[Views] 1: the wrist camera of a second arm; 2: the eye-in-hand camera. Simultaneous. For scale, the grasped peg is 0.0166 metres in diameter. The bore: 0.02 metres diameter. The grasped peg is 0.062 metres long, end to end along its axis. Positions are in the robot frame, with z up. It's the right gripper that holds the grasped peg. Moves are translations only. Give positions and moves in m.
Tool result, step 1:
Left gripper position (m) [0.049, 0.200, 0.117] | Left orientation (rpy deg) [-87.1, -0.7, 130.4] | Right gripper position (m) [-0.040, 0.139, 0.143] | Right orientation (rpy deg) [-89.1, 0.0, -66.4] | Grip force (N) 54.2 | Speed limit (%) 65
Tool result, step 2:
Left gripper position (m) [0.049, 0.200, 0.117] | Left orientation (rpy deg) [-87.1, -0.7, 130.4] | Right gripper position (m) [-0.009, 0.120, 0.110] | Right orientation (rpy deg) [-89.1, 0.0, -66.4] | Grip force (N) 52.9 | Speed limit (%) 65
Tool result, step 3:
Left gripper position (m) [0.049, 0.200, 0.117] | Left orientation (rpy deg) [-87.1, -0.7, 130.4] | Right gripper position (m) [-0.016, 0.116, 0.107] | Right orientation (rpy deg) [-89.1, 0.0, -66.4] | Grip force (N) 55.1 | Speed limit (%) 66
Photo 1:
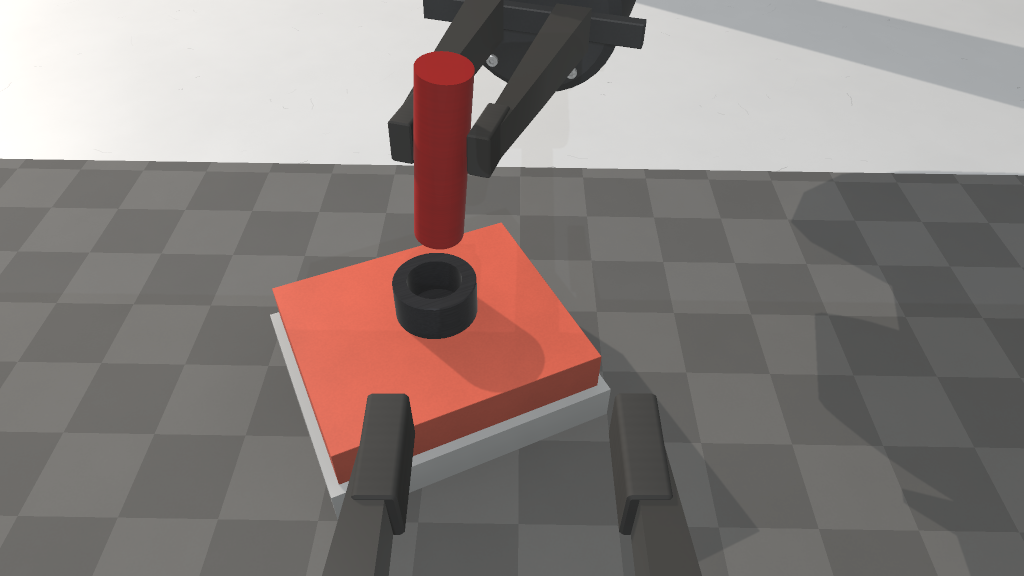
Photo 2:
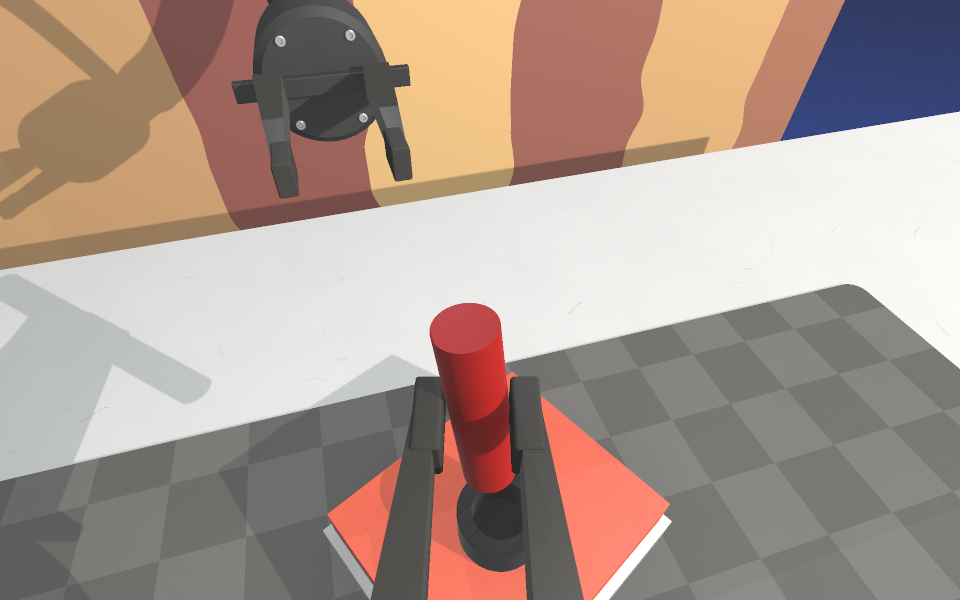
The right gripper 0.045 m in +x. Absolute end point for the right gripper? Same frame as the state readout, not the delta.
[0.029, 0.116, 0.107]

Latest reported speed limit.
66%

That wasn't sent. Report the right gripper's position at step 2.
[-0.009, 0.120, 0.110]
